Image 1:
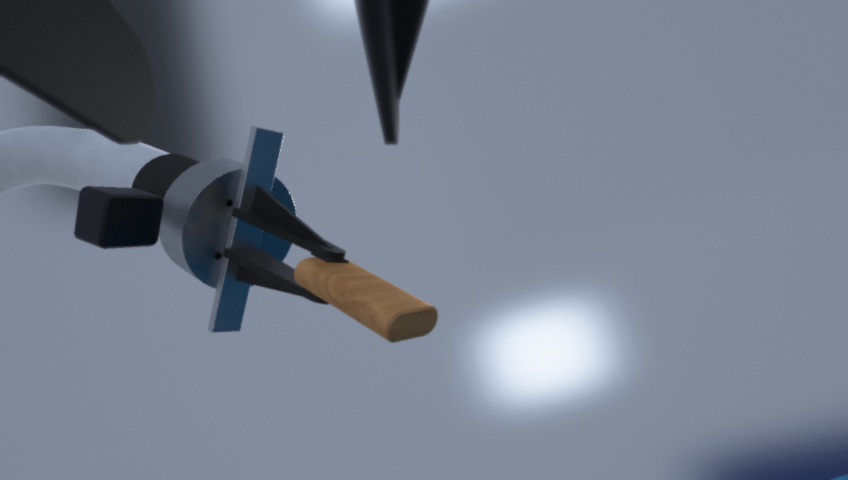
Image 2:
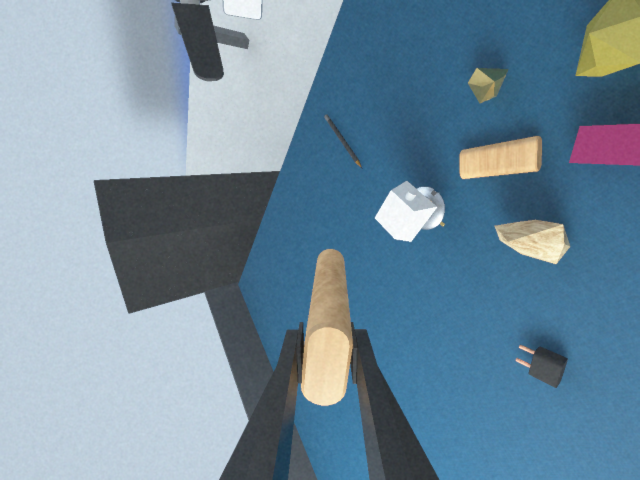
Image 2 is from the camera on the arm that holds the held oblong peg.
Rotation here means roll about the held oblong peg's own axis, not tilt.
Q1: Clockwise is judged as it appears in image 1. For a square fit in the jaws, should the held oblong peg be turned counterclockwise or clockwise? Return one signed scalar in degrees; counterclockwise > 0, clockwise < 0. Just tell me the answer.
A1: -6

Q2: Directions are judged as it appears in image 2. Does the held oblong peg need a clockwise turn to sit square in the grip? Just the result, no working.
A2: no

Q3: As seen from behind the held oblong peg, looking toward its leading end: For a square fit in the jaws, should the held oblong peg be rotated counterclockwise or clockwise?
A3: counterclockwise

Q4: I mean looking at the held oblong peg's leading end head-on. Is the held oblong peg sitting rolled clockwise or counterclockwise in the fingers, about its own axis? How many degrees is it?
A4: counterclockwise, 6 degrees
